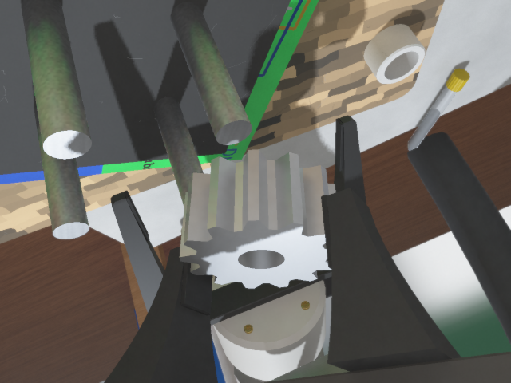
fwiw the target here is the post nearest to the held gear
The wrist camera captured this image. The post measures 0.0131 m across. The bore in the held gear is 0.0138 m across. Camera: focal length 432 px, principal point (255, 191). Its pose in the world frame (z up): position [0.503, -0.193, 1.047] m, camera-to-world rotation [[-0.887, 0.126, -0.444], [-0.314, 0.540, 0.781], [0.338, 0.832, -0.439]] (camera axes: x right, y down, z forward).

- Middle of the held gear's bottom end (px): (260, 195)
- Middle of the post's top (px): (234, 133)
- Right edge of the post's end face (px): (251, 125)
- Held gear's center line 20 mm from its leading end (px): (261, 252)
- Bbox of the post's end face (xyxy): [216, 120, 252, 145]
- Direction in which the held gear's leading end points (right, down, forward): [-0.01, -0.84, 0.54]
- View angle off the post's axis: 56 deg
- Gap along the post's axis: 25.4 mm
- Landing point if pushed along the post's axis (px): (235, 134)
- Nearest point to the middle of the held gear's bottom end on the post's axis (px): (259, 194)
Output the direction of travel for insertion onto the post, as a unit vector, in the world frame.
[0.00, 0.00, -1.00]
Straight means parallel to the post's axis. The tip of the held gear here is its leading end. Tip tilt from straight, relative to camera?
9° away from the camera.
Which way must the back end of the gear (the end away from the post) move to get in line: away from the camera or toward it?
Away from the camera
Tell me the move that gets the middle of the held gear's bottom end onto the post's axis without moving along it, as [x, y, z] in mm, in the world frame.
[0.7, -0.8, 0.0]
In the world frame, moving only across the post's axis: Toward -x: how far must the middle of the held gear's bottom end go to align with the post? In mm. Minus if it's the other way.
-0.7
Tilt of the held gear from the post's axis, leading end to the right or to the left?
Right
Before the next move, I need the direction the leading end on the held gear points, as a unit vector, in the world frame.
[-0.34, -0.03, -0.94]
